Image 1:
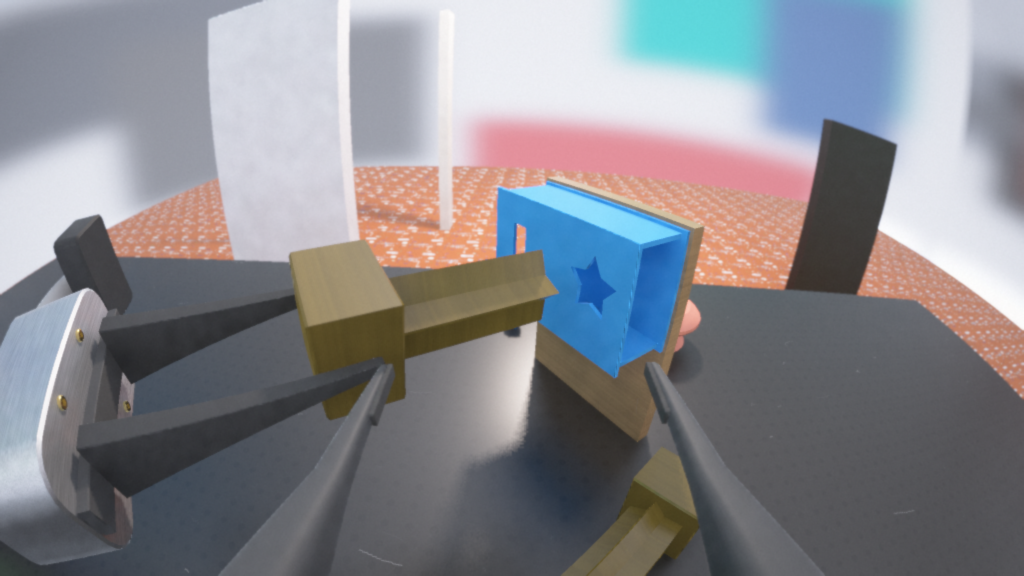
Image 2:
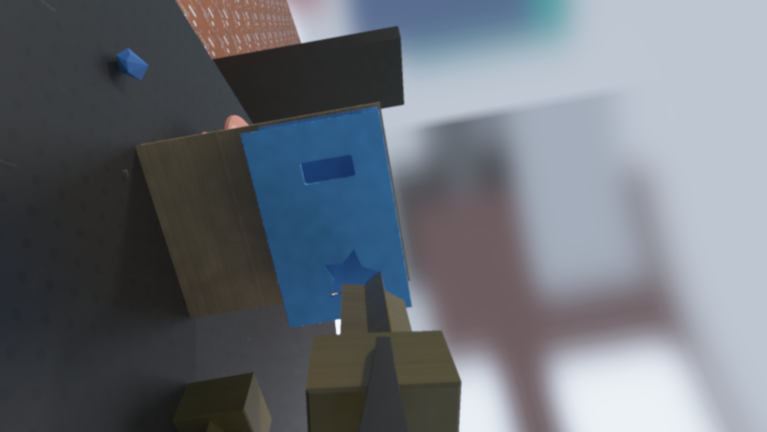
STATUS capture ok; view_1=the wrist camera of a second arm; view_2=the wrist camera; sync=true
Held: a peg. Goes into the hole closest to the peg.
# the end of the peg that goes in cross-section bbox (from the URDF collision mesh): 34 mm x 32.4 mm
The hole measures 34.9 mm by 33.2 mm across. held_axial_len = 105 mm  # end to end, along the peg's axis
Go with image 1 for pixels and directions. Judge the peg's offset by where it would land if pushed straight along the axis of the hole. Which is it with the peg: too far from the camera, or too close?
Too close to the camera, 6 mm.
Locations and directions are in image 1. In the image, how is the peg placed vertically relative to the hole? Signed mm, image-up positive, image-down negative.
+10 mm
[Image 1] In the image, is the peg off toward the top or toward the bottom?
Top
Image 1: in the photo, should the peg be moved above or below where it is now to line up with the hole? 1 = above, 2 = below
2
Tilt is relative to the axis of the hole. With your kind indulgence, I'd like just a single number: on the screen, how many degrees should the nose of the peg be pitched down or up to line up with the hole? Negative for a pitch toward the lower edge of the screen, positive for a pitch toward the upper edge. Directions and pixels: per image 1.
+2.1°
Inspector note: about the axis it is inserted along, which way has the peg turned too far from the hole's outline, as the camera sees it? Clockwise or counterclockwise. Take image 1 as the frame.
clockwise
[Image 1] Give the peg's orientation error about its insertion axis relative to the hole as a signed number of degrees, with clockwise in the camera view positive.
9.7°
